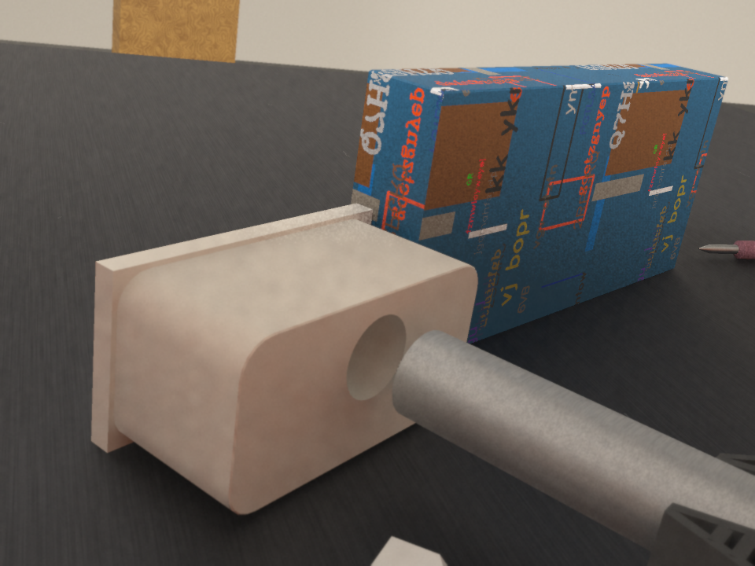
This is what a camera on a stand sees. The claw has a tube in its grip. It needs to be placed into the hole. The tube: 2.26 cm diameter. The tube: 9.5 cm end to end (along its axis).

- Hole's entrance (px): (377, 357)
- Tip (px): (421, 373)
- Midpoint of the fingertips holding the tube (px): (684, 509)
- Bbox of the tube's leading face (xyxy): [392, 330, 449, 415]
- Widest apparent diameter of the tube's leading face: 92 px
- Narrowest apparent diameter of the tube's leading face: 45 px
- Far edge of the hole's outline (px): (397, 367)
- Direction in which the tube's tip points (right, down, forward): [-0.75, -0.34, 0.56]
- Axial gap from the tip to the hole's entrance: 12 mm
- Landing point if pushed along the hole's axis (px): (383, 354)
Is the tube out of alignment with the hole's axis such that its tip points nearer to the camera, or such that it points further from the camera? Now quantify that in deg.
Further, 1 degree
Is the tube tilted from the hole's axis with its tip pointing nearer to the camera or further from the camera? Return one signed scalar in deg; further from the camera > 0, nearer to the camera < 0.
1
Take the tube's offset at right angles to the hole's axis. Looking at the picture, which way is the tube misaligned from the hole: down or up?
Up
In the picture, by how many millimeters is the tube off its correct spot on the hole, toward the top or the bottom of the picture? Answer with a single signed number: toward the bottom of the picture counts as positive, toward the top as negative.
-2 mm
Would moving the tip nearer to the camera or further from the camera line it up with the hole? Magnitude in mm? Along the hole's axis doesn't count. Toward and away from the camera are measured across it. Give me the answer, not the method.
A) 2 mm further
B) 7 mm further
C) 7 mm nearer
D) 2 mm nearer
D
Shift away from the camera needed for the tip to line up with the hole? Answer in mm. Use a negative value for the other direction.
-2
